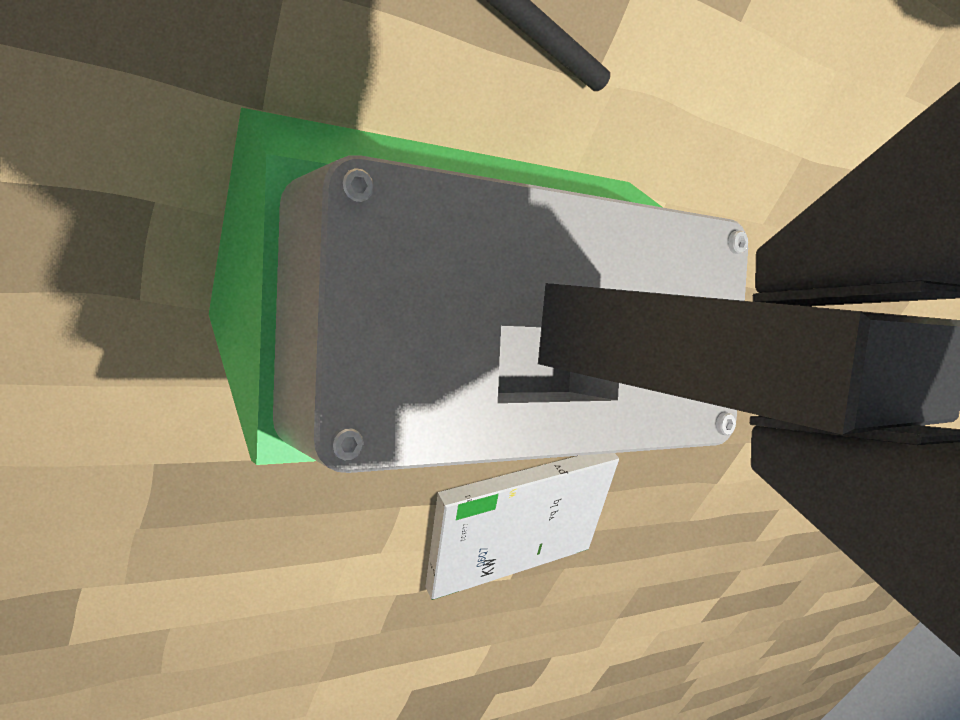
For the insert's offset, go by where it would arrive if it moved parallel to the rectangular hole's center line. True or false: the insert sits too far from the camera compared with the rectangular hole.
False
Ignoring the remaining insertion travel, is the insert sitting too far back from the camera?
No.
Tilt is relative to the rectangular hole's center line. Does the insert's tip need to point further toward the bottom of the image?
Yes
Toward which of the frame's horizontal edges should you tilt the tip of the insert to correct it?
Toward the bottom edge
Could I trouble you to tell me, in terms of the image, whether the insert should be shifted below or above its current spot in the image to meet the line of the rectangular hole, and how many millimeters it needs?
Below, 8.4 mm
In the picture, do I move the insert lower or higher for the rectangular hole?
Move it lower in the picture.
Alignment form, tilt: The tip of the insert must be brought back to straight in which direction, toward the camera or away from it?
The tip must be brought back 5° away from the camera.
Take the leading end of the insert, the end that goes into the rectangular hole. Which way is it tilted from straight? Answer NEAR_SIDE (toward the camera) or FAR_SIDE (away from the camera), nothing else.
NEAR_SIDE
